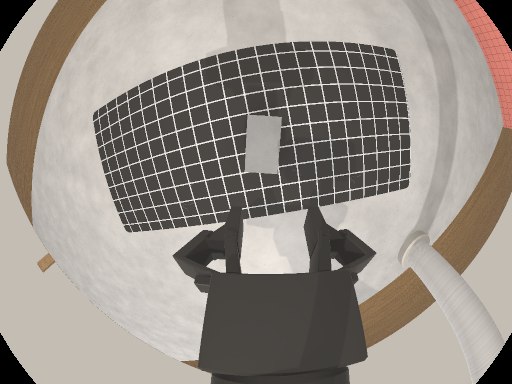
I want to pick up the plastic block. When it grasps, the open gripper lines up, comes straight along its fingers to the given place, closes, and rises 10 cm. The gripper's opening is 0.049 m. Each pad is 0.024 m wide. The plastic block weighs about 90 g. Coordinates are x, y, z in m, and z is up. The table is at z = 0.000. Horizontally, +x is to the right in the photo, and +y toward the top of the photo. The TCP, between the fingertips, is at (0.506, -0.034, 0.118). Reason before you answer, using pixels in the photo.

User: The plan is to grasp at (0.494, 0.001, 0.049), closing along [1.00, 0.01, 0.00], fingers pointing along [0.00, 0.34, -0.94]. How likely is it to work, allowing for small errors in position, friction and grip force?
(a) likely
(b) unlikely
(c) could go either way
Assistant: Open fingertips: (237, 158) and (282, 158)
Their height above the table: 0.049 m
Way in: clear.
Between the pads: nothing. They close 0.004 m short of it.
Answer: b
